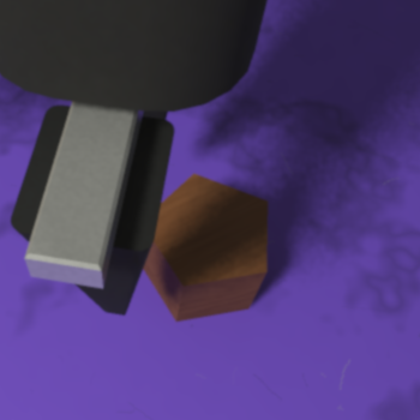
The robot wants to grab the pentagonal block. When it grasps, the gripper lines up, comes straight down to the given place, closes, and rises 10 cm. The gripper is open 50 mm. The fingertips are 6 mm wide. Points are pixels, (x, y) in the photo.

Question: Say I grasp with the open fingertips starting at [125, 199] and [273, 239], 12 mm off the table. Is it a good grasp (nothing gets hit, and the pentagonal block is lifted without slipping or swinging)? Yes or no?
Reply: Yes
